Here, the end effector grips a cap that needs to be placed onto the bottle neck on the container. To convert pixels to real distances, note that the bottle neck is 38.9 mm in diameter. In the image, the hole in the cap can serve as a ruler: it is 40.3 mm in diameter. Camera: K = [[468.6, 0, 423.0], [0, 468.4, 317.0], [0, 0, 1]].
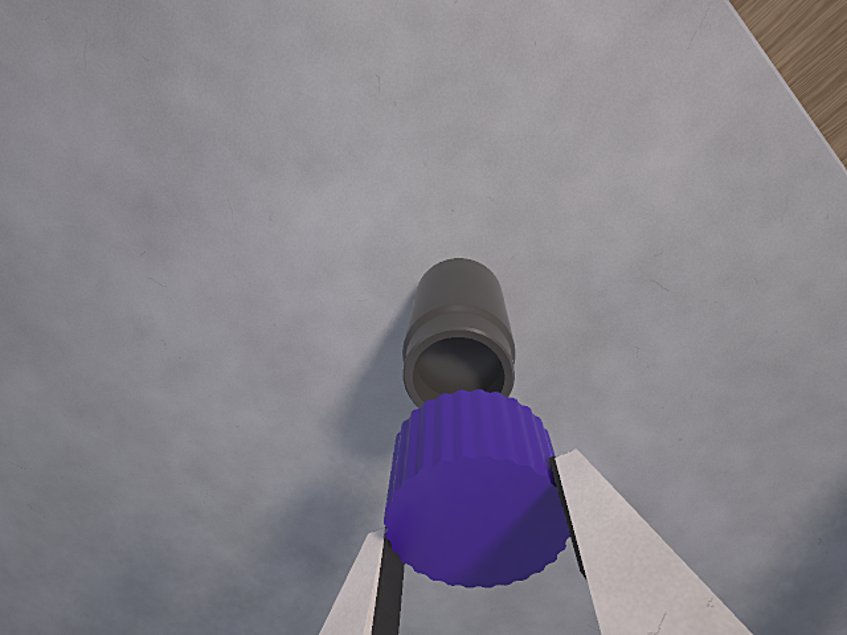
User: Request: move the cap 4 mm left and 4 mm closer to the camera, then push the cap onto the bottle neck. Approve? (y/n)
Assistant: No. Swing the cap's back end 3 deg closer to the camera, pivoting on its leading end. Then make that move, and slide it straight on.

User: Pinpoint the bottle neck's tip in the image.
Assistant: (458, 378)

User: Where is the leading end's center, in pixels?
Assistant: (471, 454)

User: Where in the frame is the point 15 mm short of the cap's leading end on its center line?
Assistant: (474, 495)

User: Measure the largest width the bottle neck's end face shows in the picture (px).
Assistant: 108

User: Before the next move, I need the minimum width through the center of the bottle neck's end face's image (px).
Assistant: 92

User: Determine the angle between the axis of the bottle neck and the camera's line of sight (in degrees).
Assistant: 31

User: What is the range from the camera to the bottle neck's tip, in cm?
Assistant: 16.4 cm

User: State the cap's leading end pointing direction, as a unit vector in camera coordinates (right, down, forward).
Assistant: [0.04, -0.44, 0.90]

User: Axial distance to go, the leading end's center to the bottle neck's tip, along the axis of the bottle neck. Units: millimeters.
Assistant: 34 mm

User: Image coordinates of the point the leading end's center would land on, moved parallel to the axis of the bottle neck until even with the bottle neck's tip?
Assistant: (469, 388)

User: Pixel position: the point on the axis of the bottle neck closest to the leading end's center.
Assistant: (457, 442)

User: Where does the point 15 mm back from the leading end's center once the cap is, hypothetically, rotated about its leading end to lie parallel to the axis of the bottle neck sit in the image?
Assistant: (473, 493)

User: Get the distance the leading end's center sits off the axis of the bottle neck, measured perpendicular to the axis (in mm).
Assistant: 6
